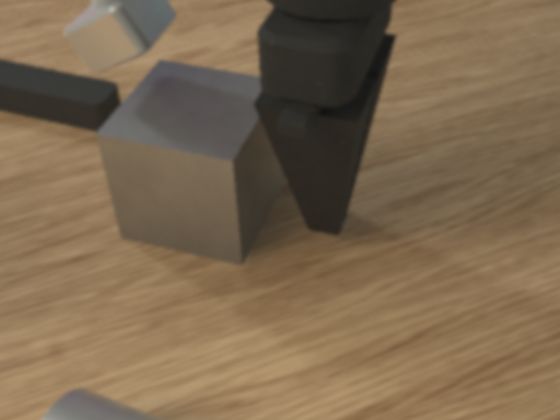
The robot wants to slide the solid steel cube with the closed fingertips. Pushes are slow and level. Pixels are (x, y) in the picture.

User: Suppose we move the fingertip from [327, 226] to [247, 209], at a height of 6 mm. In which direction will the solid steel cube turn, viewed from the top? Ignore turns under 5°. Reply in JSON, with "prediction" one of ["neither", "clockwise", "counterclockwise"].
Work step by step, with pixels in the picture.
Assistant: In the picture, it goes mostly left.
The center of mass is at [200, 160]. Projected to the push's height, it's at [205, 200].
The push's line passes through the center of mass.
Pushing left, through the center of mass, slides it with almost no turn.
Answer: {"prediction": "neither"}
